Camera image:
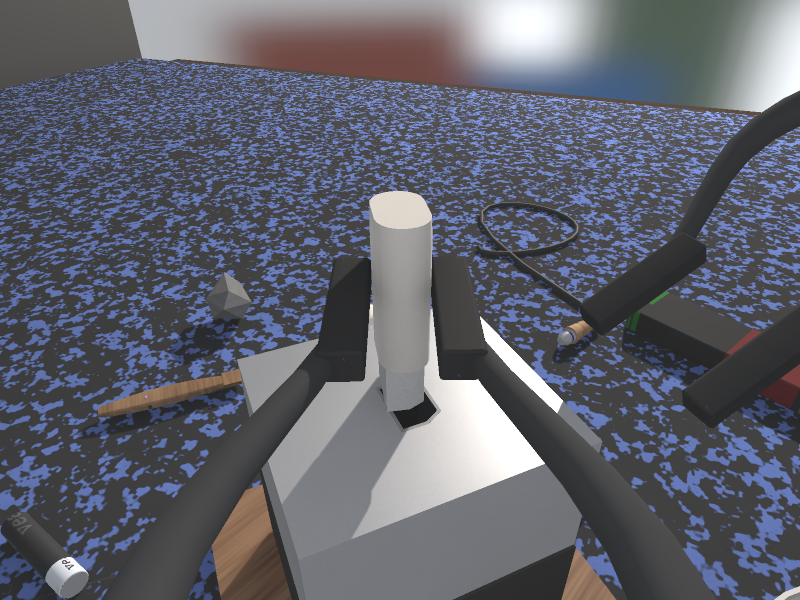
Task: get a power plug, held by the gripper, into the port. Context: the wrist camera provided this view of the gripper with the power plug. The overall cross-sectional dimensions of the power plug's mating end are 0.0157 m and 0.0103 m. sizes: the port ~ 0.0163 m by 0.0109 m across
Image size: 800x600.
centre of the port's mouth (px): (409,402)
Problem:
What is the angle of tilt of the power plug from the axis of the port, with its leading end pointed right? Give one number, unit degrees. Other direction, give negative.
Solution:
0.0
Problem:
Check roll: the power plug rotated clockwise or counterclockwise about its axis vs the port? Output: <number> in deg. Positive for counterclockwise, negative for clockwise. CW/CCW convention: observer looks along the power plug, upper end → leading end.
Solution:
-14.4
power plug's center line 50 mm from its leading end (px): (400,225)
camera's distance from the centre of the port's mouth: 15.3 cm
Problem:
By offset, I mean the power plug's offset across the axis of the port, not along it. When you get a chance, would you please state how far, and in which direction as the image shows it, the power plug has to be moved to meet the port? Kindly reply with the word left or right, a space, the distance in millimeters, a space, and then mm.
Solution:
right 2.2 mm
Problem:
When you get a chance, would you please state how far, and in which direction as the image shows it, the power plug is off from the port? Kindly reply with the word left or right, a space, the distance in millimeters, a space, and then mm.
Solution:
left 2.2 mm
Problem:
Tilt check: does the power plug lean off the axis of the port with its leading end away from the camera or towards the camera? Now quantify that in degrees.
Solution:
0.0°
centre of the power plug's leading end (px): (401,390)
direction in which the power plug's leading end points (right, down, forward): [0.01, 0.84, 0.55]
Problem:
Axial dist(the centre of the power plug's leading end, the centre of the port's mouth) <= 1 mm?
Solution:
yes
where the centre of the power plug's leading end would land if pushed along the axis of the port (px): (401,391)
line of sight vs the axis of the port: 46.3°
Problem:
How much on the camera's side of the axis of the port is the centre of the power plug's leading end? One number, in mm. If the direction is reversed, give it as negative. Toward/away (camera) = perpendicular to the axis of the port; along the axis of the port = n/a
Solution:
-4.5
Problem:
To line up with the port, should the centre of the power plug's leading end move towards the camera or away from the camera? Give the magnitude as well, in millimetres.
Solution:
towards, 4.5 mm
